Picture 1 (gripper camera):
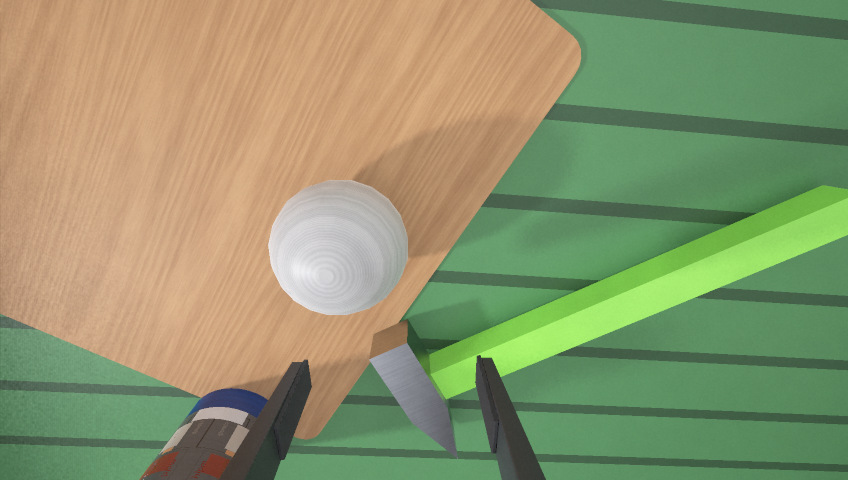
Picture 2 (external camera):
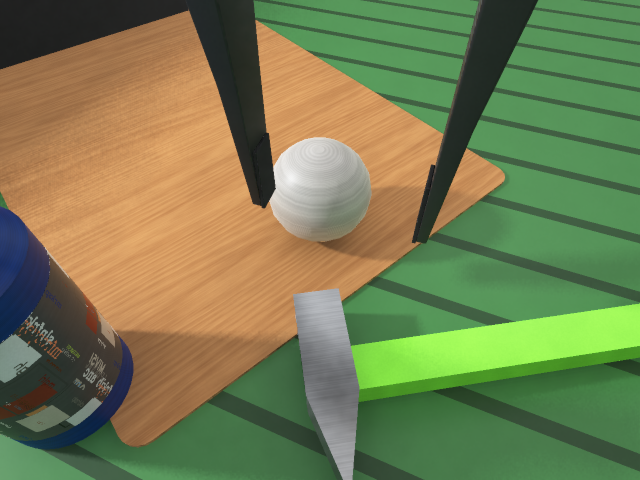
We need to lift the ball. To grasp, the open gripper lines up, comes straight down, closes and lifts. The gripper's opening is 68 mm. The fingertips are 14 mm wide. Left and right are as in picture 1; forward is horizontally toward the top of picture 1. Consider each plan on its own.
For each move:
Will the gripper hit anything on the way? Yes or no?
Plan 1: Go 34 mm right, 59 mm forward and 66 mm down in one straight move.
Yes
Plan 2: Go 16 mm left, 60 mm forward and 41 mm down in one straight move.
Yes
